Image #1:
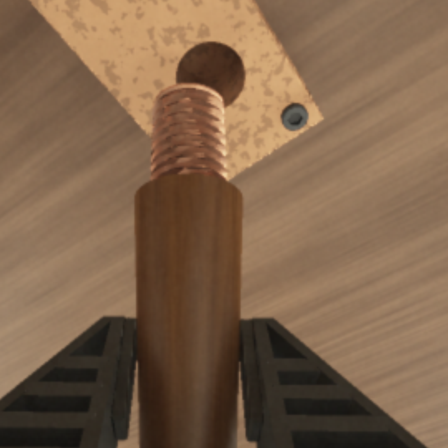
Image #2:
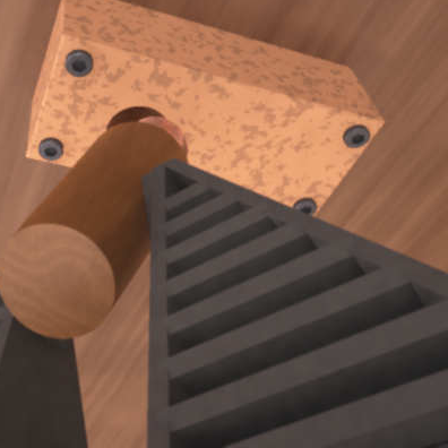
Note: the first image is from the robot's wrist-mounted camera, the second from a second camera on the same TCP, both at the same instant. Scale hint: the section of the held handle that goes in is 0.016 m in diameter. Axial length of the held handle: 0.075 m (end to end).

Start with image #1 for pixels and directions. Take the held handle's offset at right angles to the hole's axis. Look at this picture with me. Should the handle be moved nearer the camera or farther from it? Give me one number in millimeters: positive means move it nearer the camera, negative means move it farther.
+1 mm
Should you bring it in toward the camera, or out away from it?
In toward the camera
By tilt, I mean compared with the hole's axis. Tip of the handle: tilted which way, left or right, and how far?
4° to the right
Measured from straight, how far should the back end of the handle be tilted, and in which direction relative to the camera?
29°, toward the camera
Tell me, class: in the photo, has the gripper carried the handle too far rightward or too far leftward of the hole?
It has carried it too far leftward.
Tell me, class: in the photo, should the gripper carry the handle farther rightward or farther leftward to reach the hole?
It should carry it farther rightward.
